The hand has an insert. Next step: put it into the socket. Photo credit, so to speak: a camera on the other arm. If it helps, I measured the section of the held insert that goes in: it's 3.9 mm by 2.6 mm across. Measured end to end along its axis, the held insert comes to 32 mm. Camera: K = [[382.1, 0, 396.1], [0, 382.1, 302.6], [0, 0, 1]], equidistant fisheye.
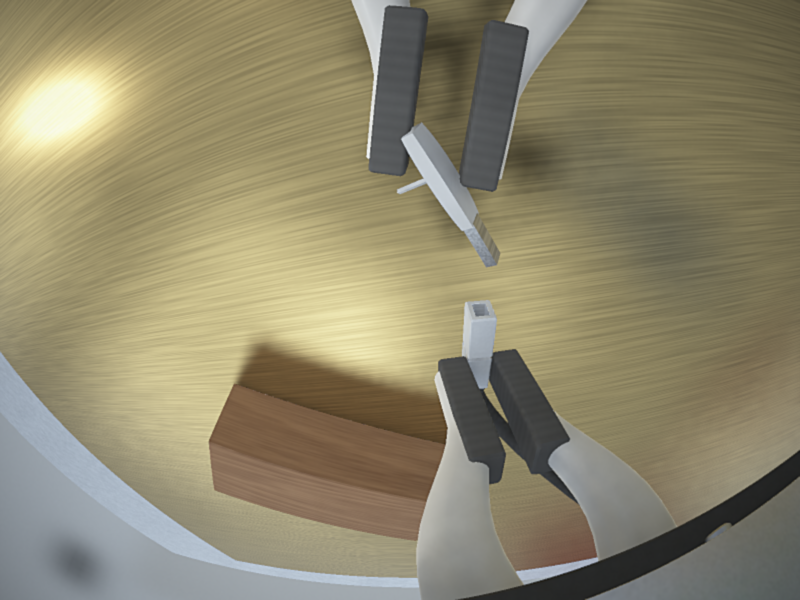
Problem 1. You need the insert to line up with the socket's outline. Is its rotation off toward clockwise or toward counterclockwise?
It's off toward clockwise.

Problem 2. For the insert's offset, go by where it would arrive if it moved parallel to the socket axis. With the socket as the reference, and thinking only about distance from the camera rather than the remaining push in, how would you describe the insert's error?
Further from the camera than the target

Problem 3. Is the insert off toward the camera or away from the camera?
away from the camera

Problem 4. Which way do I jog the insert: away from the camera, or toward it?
toward

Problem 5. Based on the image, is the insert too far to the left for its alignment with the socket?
No

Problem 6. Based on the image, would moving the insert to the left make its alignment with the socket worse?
No

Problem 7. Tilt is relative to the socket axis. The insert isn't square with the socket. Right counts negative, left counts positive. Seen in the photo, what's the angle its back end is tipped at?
29°

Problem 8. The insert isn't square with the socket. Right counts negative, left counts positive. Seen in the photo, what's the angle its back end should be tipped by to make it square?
-29°

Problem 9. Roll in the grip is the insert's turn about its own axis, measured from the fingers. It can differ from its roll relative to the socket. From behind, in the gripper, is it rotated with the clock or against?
with
